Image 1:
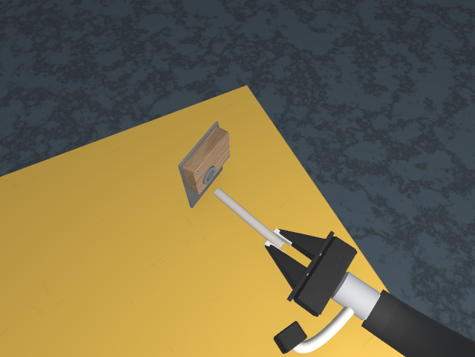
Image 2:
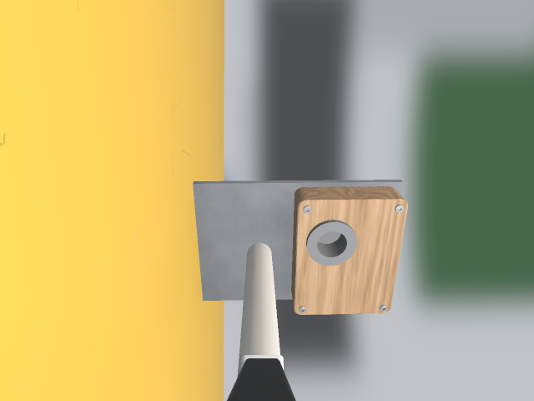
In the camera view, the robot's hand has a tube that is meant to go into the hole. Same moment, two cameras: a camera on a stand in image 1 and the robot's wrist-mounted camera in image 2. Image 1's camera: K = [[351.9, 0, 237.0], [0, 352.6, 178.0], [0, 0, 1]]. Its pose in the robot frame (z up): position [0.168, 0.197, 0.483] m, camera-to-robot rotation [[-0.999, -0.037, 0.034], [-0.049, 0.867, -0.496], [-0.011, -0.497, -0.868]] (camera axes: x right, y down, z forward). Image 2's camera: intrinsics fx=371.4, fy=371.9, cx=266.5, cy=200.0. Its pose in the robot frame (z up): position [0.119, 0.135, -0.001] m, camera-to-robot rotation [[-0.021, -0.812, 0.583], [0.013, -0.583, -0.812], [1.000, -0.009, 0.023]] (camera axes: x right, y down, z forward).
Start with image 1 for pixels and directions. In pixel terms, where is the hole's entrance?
[210, 175]
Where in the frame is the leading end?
[217, 191]
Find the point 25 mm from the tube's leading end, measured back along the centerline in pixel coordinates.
[228, 201]
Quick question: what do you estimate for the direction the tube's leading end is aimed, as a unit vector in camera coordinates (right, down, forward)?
[-0.73, -0.59, 0.34]
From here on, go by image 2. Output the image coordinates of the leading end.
[259, 254]
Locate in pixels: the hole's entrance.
[332, 244]
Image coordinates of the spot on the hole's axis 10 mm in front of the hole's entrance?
[335, 253]
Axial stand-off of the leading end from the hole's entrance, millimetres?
7.6 mm
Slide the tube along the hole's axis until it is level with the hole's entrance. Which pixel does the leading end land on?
[259, 247]
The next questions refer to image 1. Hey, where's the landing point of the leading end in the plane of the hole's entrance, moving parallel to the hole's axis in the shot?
[213, 189]
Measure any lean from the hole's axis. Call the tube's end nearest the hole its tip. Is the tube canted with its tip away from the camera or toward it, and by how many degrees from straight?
Tip away from the camera, 4°
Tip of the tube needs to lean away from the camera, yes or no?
No
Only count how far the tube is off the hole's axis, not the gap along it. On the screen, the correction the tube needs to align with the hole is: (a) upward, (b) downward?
(a) upward
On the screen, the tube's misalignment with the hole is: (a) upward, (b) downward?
(b) downward
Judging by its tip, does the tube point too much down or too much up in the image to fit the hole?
up
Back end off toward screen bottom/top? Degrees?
Toward screen bottom, 9°
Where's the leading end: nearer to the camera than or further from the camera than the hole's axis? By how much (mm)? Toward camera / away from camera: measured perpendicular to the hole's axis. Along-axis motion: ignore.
40.3 mm further
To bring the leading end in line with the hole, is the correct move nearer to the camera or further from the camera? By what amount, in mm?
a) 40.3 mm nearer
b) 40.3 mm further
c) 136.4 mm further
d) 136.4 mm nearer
a
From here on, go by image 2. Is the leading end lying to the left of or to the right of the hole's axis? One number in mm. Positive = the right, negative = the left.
-42.6
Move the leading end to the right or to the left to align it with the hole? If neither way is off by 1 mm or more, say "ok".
right
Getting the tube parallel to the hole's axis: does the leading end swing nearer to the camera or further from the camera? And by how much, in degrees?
10° nearer
